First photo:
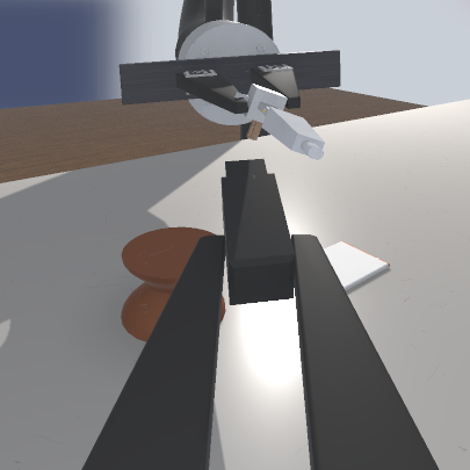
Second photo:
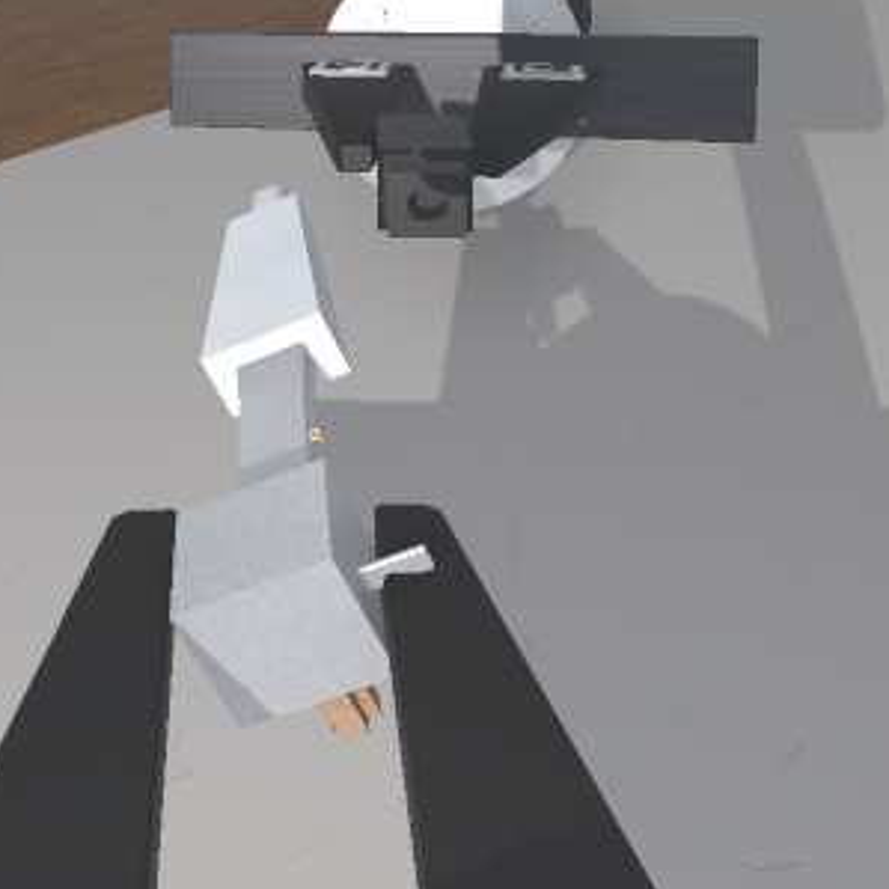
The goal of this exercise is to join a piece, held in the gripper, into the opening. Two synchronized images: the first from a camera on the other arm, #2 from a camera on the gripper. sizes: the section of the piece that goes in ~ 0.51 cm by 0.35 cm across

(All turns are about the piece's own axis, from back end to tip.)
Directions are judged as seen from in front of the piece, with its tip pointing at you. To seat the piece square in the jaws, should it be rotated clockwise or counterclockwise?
counterclockwise

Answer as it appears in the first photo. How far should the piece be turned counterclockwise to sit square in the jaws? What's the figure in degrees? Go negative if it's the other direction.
23.7

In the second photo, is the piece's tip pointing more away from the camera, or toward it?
away
